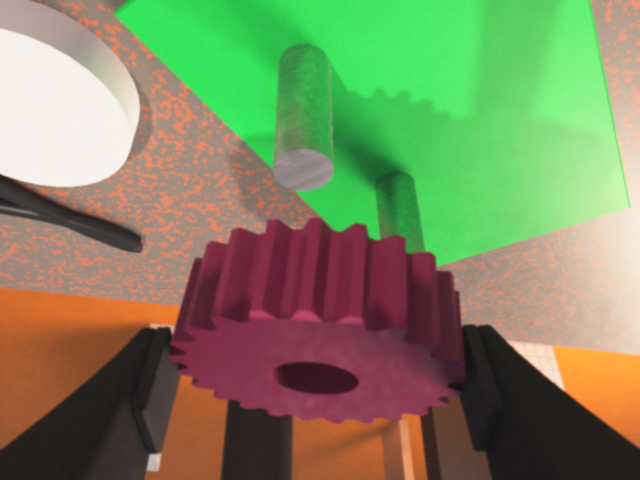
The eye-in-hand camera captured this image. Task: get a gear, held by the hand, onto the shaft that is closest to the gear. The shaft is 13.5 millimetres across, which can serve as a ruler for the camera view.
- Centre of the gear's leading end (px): (322, 299)
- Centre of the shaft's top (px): (303, 171)
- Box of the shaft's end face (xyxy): [272, 149, 333, 190]
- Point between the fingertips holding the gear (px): (316, 347)
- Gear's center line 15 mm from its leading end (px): (314, 378)
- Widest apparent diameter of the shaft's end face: 61 px
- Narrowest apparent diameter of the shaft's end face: 42 px
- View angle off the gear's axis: 61 degrees
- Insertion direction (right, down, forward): [-0.01, -0.82, 0.57]
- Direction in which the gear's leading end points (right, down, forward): [0.10, -0.81, 0.58]
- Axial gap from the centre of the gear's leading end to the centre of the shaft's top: 32.3 mm
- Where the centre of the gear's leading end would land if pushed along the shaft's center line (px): (320, 169)
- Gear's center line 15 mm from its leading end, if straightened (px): (324, 379)

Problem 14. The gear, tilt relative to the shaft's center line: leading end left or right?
Right

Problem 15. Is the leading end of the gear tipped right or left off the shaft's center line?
Right

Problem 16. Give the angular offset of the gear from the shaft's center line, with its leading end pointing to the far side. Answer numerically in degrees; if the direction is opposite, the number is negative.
1

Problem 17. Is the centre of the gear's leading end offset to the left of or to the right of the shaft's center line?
Right

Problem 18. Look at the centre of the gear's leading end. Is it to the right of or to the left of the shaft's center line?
Right
